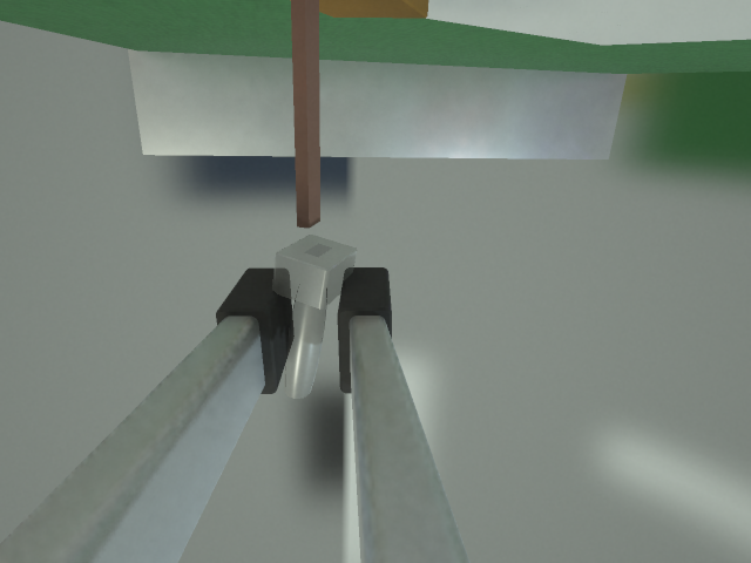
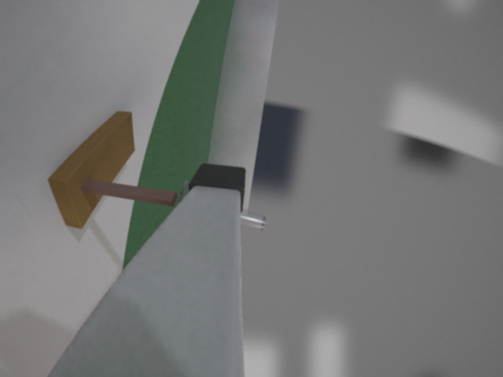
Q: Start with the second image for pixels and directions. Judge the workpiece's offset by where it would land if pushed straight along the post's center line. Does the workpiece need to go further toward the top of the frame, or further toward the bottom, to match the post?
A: Further toward the top

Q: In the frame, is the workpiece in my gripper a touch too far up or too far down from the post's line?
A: down

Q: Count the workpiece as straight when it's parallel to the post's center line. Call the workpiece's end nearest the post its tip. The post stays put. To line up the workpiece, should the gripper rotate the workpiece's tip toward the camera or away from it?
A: Rotate the tip 5.7° away from the camera.

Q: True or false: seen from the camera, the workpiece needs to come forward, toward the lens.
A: False

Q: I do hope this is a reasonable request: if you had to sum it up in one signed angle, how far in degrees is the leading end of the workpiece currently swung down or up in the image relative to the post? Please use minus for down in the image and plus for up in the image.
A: +6.8°

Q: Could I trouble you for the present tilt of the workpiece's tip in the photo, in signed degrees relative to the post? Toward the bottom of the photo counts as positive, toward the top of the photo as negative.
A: -6.8°
